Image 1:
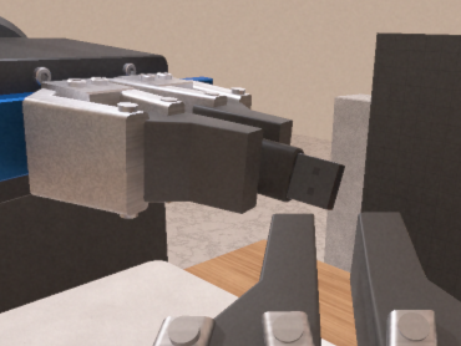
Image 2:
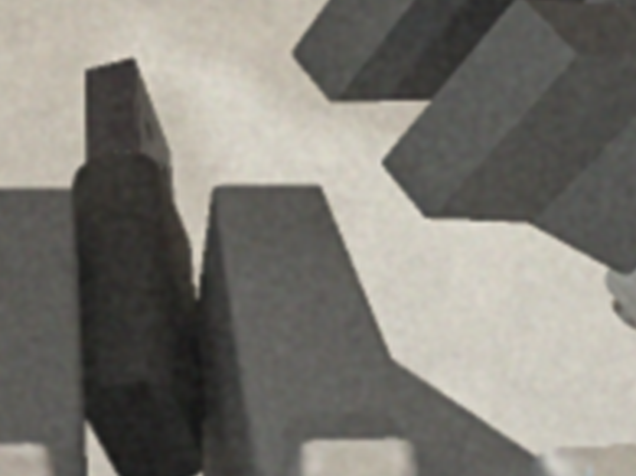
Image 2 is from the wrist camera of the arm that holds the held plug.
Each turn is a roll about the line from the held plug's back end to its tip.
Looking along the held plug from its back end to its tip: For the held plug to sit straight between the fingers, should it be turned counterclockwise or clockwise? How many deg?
19 degrees clockwise
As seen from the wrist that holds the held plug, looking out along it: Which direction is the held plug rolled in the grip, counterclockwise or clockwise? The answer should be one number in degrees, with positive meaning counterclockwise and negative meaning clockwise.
+19
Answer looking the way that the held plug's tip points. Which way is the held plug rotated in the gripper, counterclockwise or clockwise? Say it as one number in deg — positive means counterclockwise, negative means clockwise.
+19
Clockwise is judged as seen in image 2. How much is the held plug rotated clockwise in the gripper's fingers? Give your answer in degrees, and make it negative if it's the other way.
-19
